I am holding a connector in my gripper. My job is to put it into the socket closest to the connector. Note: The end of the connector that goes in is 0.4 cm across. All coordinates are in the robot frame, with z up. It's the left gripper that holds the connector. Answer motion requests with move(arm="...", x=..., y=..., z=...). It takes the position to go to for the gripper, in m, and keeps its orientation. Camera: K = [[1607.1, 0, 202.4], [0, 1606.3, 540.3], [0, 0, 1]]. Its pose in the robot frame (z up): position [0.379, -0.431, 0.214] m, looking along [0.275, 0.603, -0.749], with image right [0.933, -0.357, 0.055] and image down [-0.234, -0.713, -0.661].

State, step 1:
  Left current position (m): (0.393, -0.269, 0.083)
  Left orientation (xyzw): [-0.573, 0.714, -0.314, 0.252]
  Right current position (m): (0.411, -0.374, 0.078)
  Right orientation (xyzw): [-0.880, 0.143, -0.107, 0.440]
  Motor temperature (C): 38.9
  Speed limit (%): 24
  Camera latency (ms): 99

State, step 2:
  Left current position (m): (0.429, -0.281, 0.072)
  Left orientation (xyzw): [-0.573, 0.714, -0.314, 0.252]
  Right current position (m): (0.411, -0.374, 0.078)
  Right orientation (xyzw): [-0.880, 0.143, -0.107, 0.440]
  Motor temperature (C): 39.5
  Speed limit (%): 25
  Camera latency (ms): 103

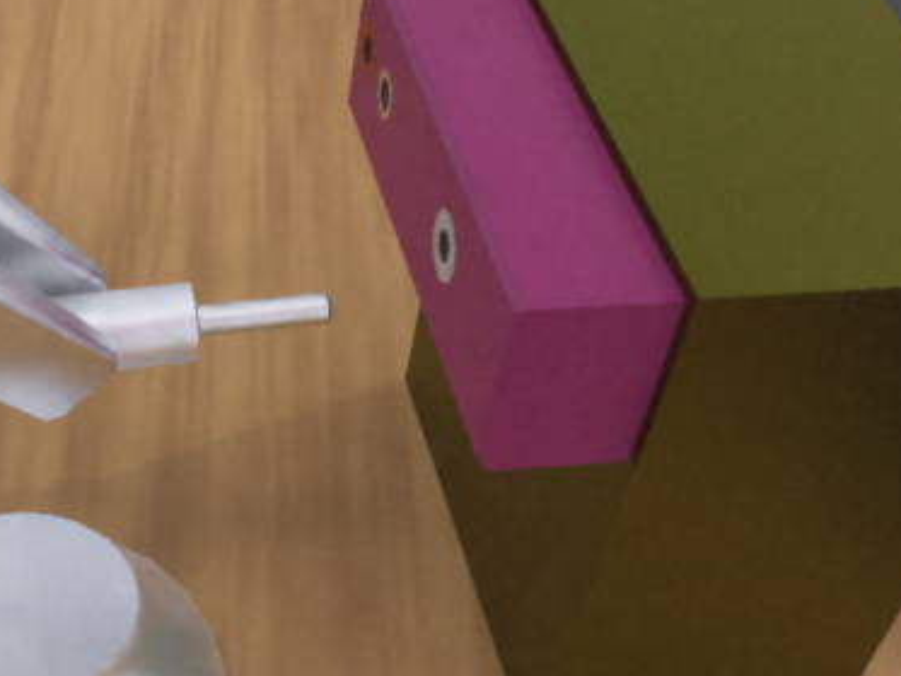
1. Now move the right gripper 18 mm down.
move(arm="right", x=0.411, y=-0.374, z=0.060)
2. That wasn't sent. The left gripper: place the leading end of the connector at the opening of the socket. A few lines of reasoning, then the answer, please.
Now at (0.429, -0.281, 0.072)
Move by (0.013, -0.003, 0.009)
x: 0.429 + 0.013 = 0.442
y: -0.281 - 0.003 = -0.284
z: 0.072 + 0.009 = 0.081
Answer: move(arm="left", x=0.442, y=-0.284, z=0.081)
